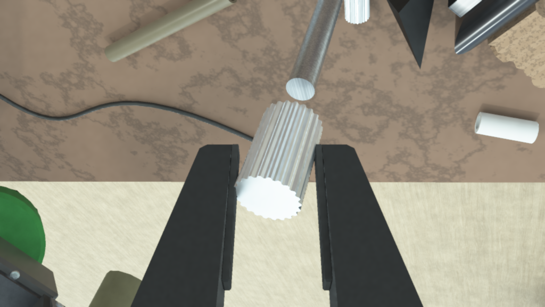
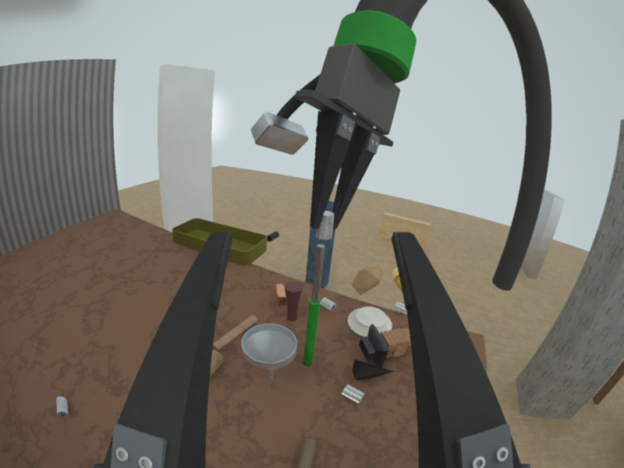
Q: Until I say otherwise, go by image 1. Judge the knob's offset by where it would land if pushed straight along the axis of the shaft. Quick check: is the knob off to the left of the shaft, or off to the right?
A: It's off to the right.
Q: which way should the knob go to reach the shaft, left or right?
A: left
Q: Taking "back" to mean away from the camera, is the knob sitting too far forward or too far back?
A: too far back
